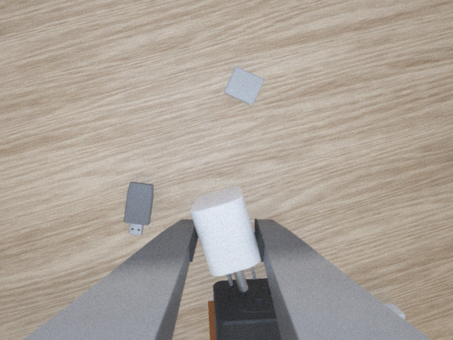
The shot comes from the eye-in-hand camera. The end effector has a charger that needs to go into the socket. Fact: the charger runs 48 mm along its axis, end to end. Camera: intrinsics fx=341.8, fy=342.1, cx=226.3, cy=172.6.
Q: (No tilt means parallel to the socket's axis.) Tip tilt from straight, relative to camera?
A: 3° away from the camera.

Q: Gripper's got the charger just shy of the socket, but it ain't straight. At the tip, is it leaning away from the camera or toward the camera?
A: Away

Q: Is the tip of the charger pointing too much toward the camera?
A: No

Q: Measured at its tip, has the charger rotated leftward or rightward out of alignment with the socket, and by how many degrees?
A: Rightward, 15°

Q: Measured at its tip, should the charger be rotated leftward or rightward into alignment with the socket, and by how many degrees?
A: Leftward, 15°

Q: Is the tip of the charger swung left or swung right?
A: It's swung right.

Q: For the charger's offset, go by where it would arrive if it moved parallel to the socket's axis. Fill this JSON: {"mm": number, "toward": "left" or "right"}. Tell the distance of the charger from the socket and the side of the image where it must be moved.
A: {"mm": 7, "toward": "right"}
